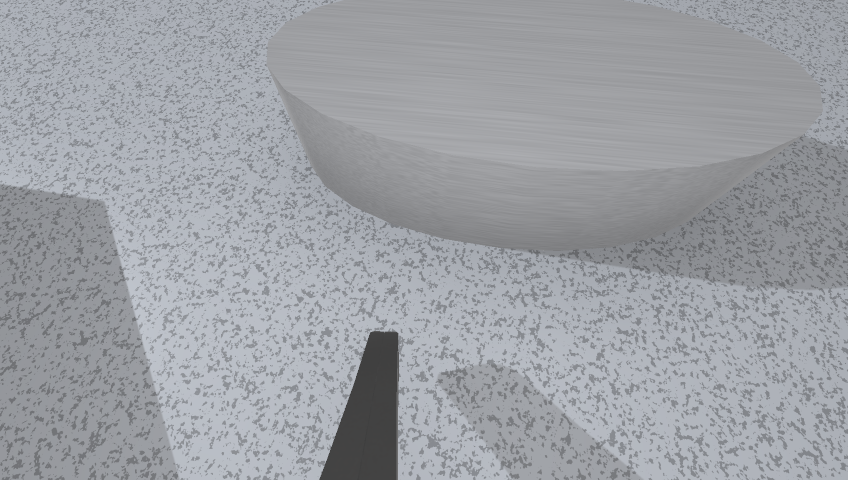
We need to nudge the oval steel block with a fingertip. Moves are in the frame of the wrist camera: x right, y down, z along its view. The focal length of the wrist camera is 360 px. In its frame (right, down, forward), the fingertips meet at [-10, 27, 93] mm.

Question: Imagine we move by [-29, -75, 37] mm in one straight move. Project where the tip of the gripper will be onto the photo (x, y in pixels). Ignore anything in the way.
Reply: [317, 107]

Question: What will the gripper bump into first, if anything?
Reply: The oval steel block
